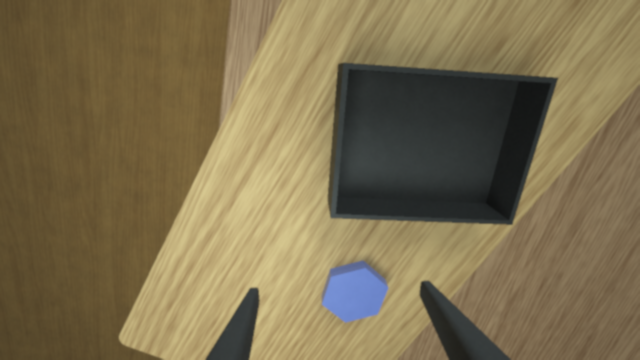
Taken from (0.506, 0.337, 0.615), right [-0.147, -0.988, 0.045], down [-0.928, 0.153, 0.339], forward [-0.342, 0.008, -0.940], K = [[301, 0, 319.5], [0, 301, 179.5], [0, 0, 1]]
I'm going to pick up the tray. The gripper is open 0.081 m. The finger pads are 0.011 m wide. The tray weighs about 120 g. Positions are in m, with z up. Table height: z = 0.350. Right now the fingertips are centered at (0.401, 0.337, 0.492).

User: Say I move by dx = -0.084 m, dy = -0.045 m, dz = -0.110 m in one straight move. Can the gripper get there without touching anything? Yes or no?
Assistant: Yes

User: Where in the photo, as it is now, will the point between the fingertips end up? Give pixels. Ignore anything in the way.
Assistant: (385, 275)

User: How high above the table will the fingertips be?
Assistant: 0.032 m
